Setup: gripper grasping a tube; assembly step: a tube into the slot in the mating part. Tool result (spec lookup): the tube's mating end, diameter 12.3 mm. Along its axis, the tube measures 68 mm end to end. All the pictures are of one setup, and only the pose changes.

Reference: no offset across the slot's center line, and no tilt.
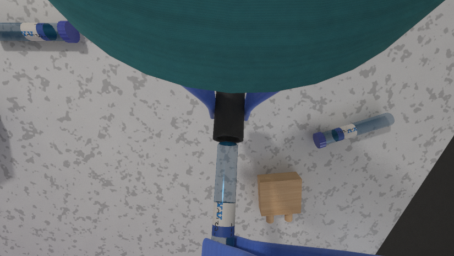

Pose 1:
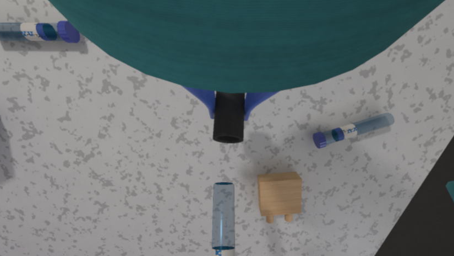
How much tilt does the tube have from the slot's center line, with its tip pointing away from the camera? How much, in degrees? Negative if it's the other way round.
6.2
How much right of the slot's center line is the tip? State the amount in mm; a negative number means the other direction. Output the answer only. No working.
-1.1
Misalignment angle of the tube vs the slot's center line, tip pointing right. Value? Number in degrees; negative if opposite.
-2.9
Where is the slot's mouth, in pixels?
(228, 139)
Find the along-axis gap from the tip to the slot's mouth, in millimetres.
26.0

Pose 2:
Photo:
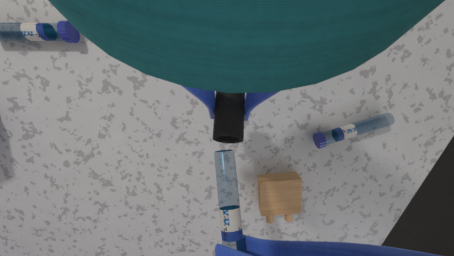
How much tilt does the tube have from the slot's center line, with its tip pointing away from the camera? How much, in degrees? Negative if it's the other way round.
-6.8
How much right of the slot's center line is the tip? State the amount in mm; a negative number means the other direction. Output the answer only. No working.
-2.1
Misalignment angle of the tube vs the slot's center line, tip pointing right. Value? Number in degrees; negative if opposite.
-8.8
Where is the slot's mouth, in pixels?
(228, 139)
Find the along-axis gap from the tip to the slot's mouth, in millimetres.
6.6

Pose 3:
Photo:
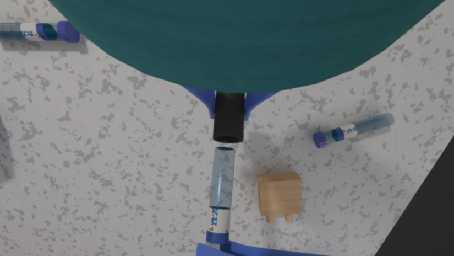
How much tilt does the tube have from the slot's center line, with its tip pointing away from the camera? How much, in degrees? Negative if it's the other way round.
-2.0
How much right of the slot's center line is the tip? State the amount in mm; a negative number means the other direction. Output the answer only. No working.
-1.4
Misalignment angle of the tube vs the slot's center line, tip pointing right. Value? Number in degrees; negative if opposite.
1.7
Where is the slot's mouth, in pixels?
(228, 139)
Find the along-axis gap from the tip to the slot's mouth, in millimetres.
5.8

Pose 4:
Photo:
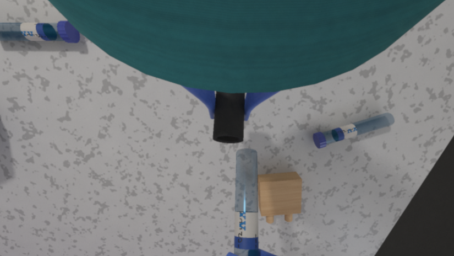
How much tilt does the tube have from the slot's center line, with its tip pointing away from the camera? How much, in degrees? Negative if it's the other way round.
3.6
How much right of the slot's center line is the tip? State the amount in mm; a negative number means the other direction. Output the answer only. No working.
11.4
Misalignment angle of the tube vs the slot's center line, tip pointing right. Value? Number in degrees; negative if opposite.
-1.2
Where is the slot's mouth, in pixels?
(228, 139)
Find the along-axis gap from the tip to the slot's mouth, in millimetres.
6.9

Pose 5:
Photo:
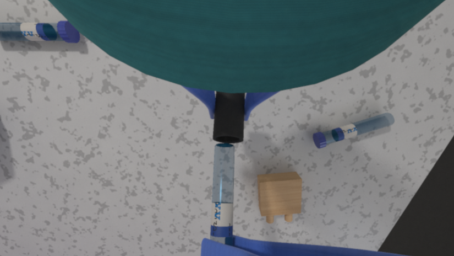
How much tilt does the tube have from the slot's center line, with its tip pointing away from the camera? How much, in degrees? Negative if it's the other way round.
0.3
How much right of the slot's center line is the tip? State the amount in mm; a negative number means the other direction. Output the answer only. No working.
-1.9
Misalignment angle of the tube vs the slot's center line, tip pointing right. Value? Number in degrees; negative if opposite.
-1.2
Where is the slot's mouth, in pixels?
(228, 139)
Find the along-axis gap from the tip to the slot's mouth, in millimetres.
3.1
